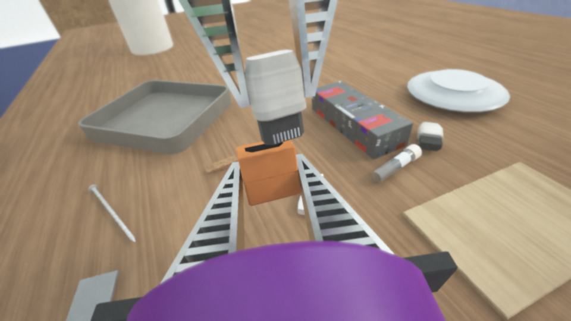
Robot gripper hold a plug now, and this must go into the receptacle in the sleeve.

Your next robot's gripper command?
Tilt the plug's rear end 4° away from the camera, pivoting on its tip. Roll it 8° clockwise, as seen from its rear end. Shift the plug 8.7 mm left and 12.7 mm away from the camera. Then push it straight in.
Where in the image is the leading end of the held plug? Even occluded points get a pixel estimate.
(284, 137)
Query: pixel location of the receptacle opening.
(264, 146)
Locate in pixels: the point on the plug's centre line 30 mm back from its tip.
(269, 55)
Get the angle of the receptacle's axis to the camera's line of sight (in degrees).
69°
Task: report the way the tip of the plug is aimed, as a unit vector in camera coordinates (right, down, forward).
[0.15, 0.86, 0.48]
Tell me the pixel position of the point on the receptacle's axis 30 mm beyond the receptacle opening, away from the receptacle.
(250, 76)
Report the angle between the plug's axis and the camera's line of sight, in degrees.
67°
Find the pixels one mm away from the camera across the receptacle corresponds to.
0.8
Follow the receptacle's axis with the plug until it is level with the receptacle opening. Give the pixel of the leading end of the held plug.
(286, 154)
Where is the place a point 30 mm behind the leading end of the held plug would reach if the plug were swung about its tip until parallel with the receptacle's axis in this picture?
(271, 55)
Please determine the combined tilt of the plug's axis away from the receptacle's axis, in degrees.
4°
